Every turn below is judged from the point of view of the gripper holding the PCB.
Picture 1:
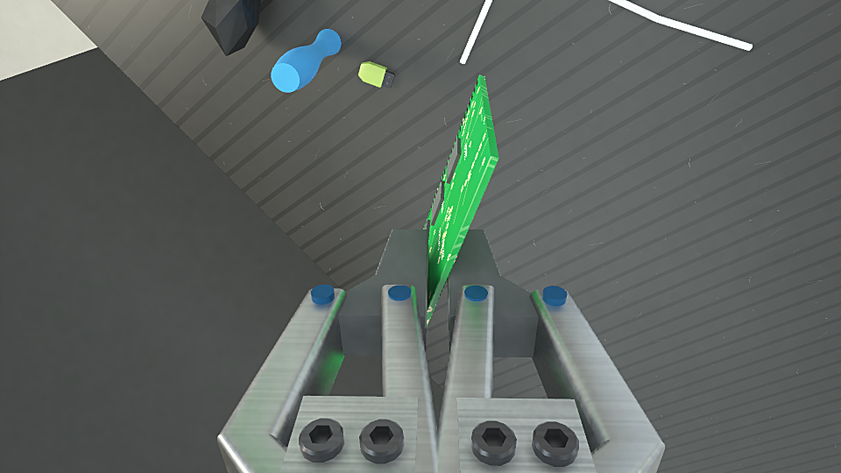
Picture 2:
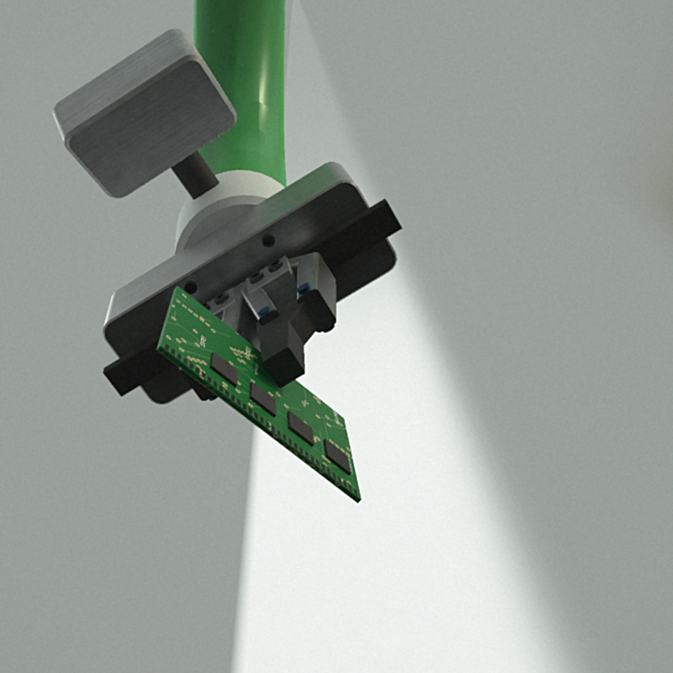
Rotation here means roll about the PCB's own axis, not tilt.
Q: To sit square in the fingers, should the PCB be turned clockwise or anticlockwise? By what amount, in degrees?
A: 18° anticlockwise
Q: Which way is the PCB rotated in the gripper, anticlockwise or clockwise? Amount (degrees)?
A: 18° clockwise
